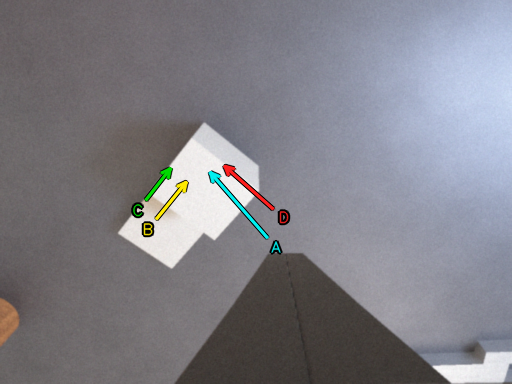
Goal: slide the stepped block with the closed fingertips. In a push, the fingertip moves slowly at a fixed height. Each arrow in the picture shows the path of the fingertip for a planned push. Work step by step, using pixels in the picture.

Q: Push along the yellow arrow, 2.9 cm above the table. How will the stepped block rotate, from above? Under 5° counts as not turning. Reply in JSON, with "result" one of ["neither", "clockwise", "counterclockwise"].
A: Center of mass: (199, 188)
Path: (156, 218) to (186, 182)
Looking along the push, its line passes 1.1 cm left of the center of mass.
Pushing on the left turns it clockwise.
Answer: {"result": "clockwise"}
